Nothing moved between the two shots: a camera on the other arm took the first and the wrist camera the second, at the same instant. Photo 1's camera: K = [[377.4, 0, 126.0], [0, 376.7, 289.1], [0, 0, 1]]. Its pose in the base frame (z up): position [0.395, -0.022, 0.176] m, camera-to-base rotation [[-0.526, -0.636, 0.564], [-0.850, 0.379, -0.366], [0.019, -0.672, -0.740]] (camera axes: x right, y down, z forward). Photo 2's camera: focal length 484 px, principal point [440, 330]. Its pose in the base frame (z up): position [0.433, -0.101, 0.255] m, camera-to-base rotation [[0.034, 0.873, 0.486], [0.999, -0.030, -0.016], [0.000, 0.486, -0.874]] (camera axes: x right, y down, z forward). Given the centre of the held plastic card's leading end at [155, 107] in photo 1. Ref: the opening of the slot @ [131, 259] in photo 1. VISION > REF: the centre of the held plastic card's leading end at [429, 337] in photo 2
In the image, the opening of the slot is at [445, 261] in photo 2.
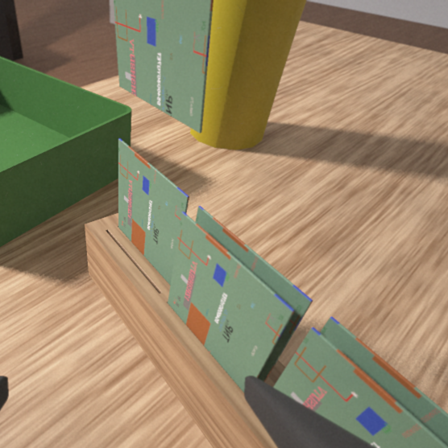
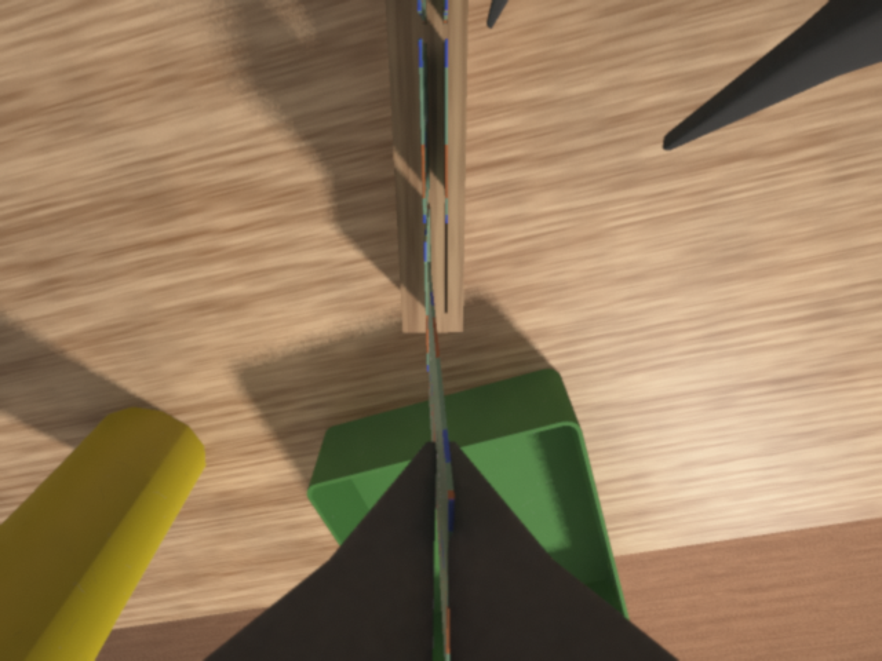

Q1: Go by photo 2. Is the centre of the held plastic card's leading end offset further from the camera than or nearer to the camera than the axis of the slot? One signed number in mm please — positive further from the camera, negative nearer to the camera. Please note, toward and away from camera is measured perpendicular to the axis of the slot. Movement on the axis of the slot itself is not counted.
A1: -3.0
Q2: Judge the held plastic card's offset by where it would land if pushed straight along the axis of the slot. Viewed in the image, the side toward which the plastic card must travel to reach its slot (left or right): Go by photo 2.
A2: Right
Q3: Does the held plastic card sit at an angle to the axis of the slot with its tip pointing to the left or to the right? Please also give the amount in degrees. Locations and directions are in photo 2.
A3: 3.5° left
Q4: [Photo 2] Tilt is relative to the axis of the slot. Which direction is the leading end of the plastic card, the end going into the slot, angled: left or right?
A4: left
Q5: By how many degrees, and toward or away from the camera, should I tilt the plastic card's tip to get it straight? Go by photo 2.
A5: 2.9 degrees, away from the camera.
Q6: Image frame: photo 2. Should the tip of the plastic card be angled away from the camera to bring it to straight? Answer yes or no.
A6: yes
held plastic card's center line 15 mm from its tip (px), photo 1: [155, 61]
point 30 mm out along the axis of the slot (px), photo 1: [133, 211]
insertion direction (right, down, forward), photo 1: [-0.02, 0.67, 0.74]
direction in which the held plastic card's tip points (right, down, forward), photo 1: [0.06, 0.68, 0.73]
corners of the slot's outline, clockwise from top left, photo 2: [444, 205], [447, 205], [447, 311], [444, 311]
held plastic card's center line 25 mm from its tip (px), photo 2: [433, 385]
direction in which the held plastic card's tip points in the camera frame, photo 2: [-0.06, -0.53, 0.85]
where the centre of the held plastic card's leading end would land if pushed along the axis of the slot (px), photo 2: [433, 255]
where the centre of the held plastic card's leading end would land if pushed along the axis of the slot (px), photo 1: [144, 258]
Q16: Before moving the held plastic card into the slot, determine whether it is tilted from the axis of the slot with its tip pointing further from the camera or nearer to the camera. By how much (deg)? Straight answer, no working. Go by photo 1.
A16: 0.6° nearer
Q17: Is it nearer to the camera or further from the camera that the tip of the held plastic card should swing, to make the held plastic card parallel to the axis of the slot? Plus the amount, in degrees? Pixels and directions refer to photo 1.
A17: 0.6° further
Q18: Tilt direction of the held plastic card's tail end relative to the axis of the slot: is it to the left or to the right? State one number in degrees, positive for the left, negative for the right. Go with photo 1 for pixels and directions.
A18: 4.5
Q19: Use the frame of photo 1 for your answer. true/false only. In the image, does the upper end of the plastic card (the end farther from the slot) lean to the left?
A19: true
